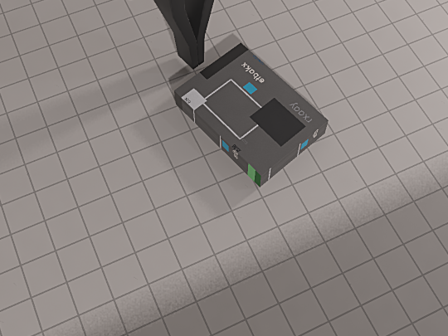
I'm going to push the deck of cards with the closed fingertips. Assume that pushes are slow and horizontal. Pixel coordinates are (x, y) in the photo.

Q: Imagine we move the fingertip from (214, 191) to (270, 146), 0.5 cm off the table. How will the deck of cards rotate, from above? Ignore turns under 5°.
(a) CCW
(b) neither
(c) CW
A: a
